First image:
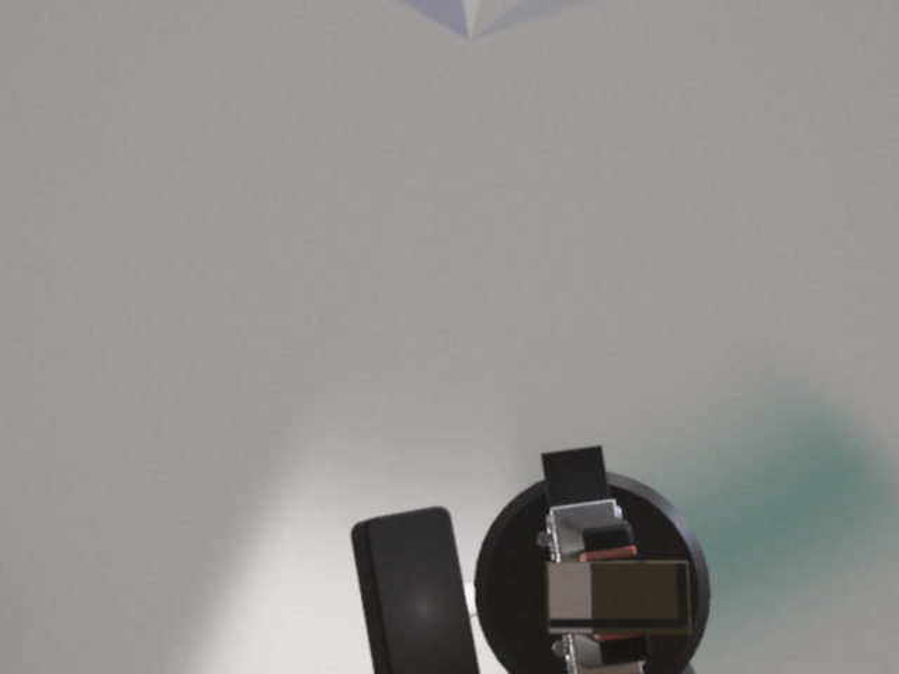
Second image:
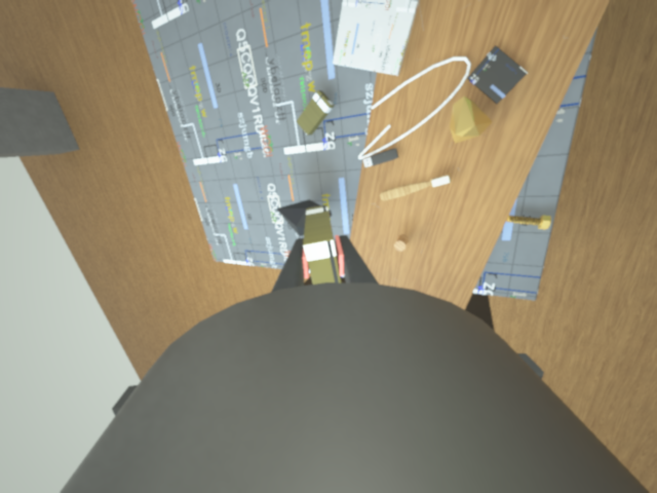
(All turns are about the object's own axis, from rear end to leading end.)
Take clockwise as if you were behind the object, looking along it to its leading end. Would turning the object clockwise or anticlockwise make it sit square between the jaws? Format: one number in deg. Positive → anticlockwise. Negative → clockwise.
-7
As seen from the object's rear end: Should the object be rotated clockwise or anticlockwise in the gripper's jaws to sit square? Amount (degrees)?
7 degrees clockwise
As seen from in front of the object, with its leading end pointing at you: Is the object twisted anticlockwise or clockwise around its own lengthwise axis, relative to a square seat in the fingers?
clockwise
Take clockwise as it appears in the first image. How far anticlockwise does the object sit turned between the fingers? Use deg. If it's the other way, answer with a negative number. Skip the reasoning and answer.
-7
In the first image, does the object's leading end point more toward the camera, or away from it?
toward
